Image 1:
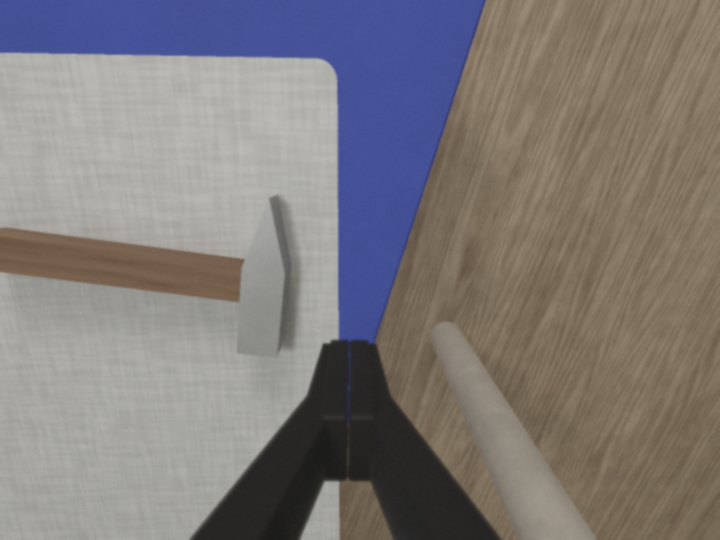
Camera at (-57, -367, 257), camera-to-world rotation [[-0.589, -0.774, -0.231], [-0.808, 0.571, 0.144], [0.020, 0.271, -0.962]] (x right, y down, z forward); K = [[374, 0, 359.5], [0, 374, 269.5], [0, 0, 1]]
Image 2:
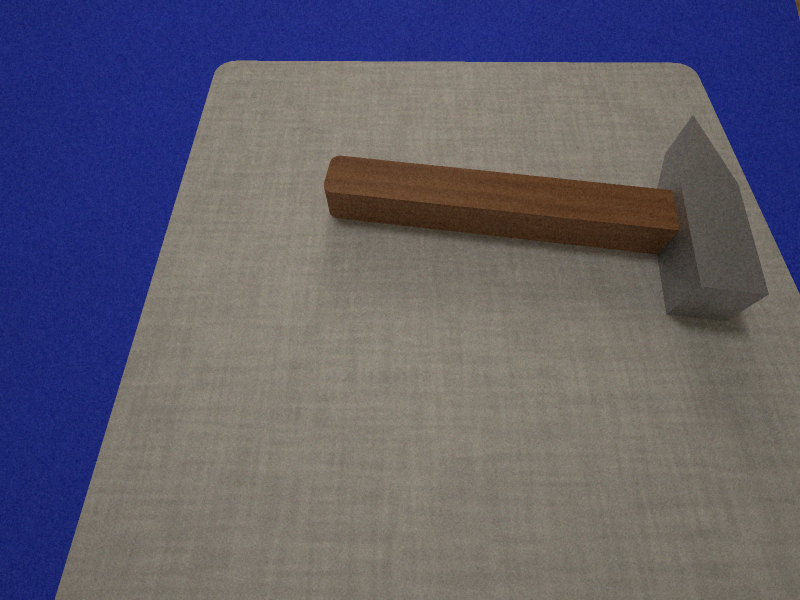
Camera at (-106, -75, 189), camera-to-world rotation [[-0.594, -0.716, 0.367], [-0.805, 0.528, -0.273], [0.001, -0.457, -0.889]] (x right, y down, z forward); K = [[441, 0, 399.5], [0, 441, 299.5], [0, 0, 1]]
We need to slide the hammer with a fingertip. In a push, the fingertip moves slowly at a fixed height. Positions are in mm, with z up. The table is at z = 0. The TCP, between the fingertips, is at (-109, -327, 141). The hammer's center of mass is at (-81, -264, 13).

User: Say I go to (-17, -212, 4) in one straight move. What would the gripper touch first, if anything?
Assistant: The hammer
